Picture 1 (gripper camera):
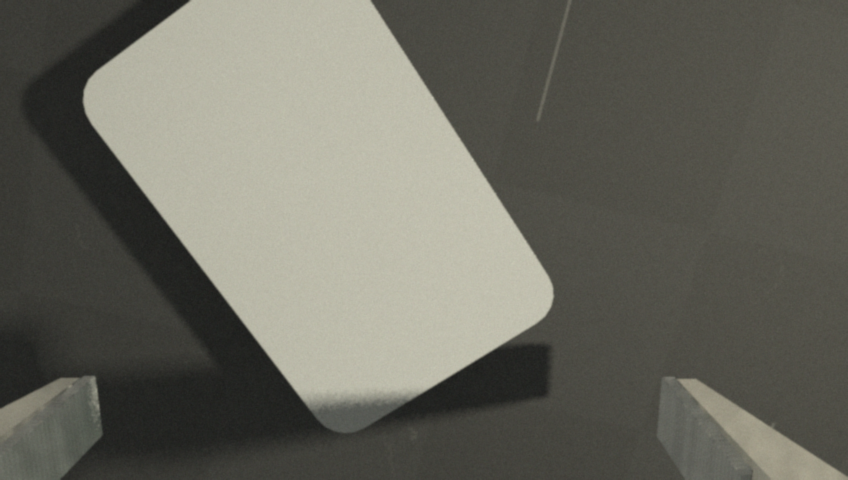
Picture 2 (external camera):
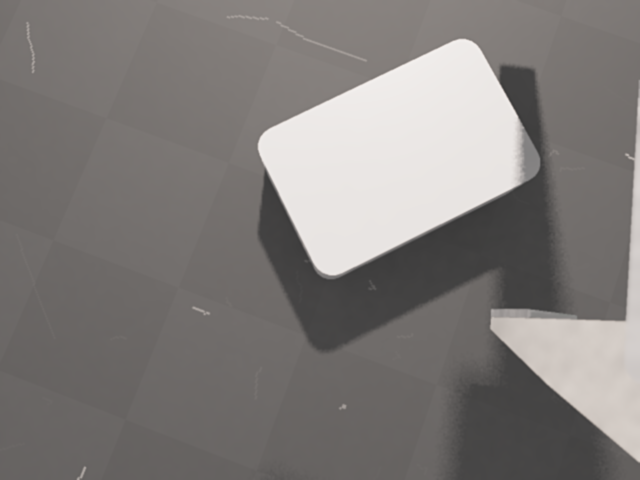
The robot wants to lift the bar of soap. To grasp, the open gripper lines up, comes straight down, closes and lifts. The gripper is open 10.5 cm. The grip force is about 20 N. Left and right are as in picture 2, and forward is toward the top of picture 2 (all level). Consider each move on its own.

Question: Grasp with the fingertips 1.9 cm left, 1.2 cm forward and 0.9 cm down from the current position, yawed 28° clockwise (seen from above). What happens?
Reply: A finger hits the bar of soap on the way in.

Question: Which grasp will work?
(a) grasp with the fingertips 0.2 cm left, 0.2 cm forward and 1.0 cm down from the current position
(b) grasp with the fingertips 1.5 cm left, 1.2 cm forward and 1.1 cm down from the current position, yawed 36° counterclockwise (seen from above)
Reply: (b)

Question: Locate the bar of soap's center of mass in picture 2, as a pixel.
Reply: [394, 163]

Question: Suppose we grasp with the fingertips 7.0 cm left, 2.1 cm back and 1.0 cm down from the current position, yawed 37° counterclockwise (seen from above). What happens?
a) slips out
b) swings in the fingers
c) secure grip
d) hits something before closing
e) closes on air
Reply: c

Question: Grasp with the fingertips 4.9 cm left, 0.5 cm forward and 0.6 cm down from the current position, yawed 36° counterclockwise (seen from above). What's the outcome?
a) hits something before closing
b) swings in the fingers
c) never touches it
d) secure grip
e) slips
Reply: d

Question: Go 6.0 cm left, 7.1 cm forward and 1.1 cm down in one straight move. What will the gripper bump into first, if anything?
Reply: The bar of soap

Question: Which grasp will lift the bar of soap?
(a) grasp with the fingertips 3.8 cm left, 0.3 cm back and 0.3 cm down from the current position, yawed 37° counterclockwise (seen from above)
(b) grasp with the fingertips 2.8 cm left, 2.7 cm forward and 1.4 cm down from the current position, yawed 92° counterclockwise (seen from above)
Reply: (a)

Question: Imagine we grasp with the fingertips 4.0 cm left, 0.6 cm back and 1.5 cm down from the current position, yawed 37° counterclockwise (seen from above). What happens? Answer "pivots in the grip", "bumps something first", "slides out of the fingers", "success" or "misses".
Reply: success

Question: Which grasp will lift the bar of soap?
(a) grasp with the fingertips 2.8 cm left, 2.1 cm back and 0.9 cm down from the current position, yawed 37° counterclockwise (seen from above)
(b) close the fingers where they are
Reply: (a)
